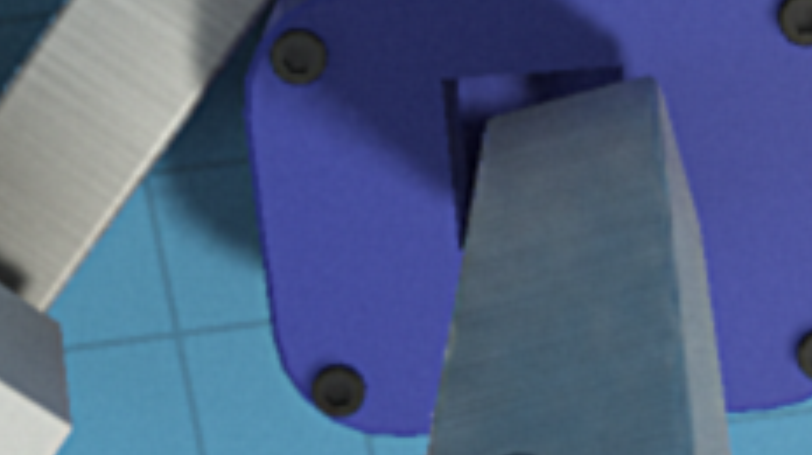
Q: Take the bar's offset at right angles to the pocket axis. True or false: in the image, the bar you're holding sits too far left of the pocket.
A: False
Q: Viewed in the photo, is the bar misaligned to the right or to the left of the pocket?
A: Right
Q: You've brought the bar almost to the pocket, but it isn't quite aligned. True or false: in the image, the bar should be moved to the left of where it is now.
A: True
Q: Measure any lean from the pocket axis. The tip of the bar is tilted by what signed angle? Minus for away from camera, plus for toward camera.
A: -4°
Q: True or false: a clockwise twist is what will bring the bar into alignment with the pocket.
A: True
